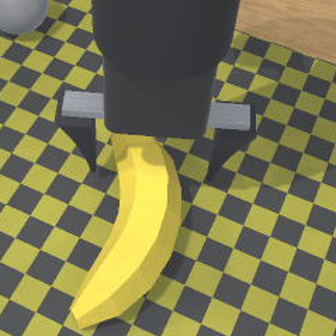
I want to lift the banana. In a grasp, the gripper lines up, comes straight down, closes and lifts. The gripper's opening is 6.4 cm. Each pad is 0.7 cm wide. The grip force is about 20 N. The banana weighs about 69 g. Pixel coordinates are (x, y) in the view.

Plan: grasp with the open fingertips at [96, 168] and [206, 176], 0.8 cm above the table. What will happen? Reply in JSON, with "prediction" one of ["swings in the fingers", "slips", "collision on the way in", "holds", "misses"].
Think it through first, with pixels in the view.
Way in: clear.
The fingers overlap it by 2.1 cm from their tips.
Width at the pads: 3.4 cm
Once gripped, the pads press on it about 10° from head-on.
Weight: about 69 g
Center of mass: [137, 216], 3.2 cm horizontally from the middle of where it's gripped
The pads can hold that.
Answer: {"prediction": "holds"}
